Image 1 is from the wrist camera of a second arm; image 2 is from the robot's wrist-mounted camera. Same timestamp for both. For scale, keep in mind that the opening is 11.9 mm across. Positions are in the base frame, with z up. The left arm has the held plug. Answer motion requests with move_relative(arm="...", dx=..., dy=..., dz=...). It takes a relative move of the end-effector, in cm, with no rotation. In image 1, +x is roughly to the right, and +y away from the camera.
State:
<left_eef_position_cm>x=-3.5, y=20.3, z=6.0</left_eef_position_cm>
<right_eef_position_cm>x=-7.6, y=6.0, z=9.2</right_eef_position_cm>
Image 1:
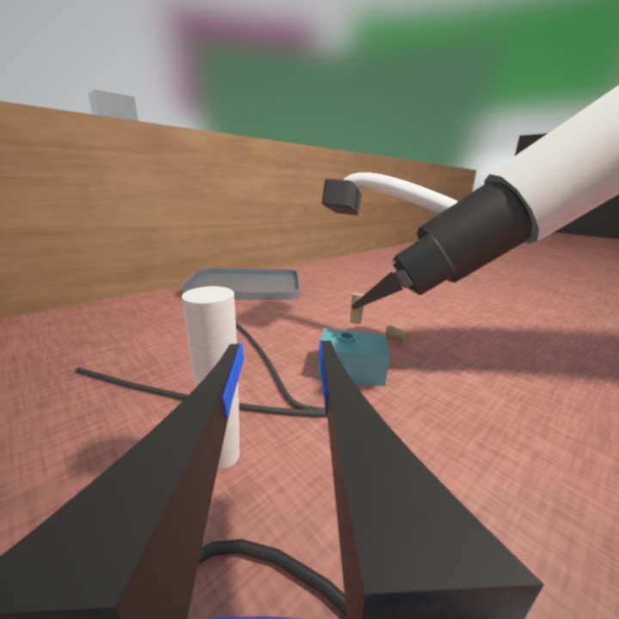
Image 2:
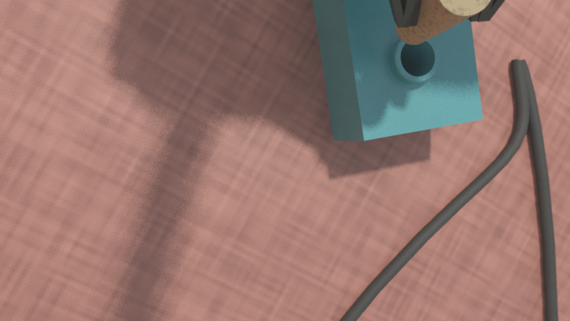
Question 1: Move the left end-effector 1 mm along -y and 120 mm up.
move_relative(arm="left", dx=0.0, dy=-0.1, dz=12.0)
